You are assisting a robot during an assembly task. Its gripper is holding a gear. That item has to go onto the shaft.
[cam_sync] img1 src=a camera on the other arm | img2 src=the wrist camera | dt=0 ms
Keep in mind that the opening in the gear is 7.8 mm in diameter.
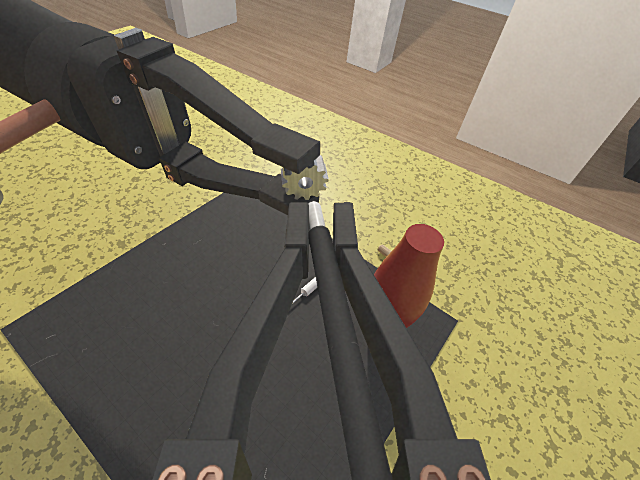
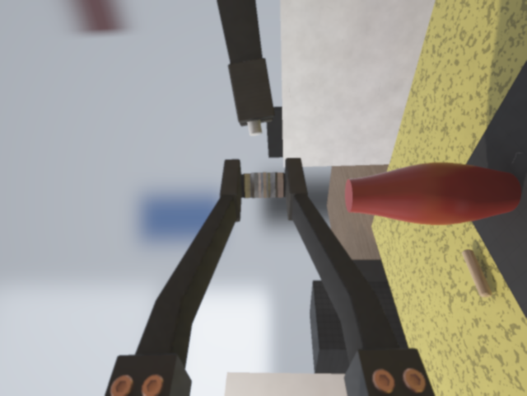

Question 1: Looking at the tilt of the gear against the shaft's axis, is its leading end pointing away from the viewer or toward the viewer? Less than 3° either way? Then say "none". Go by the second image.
none
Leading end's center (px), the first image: [305, 183]
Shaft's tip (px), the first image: [313, 207]
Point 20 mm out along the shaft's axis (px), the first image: [308, 185]
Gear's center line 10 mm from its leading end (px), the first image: [303, 170]
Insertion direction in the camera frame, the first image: [0.14, 0.65, -0.75]
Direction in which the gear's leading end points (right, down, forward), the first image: [0.13, 0.76, -0.64]
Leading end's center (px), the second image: [263, 173]
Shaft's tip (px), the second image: [256, 134]
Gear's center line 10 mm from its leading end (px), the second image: [263, 191]
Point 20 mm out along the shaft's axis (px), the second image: [262, 169]
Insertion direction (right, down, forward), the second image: [-0.18, -0.98, -0.02]
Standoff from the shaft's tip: 22.3 mm
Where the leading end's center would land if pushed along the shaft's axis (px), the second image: [255, 133]
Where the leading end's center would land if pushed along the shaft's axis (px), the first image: [310, 207]
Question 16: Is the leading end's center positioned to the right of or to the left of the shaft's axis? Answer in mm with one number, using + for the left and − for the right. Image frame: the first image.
1.2
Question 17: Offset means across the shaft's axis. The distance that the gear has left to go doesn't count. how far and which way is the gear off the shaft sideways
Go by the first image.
1.2 mm left
